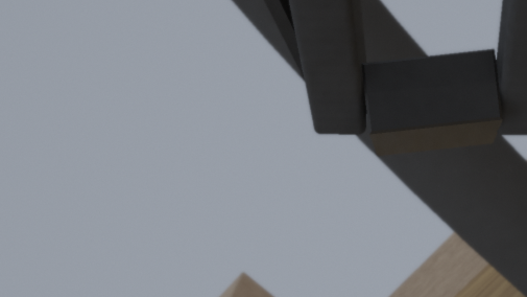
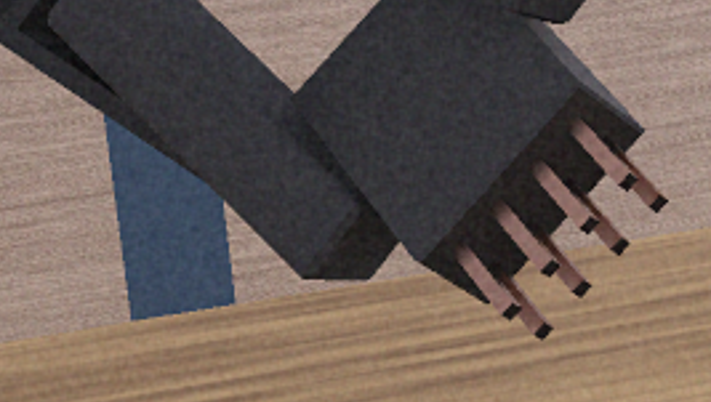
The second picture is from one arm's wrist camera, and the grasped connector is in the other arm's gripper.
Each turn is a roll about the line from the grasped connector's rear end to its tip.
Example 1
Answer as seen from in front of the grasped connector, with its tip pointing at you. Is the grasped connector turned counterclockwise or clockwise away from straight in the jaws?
Clockwise

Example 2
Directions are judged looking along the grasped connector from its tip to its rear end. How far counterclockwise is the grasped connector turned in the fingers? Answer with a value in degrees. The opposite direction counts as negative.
-7

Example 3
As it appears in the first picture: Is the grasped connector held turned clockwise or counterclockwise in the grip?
Counterclockwise

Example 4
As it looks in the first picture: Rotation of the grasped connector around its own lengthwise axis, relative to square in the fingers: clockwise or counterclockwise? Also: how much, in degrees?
Counterclockwise, 7 degrees
